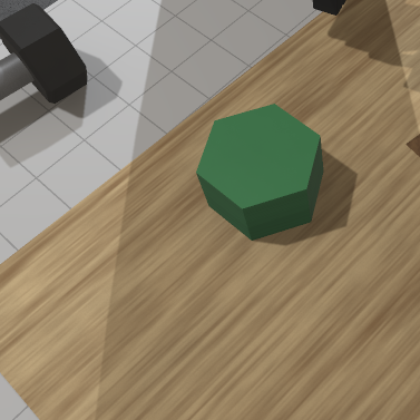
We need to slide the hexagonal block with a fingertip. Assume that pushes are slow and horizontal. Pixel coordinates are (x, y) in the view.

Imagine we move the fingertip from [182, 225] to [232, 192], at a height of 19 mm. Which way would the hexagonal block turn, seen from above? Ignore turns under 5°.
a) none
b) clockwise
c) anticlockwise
a

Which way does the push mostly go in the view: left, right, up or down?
right
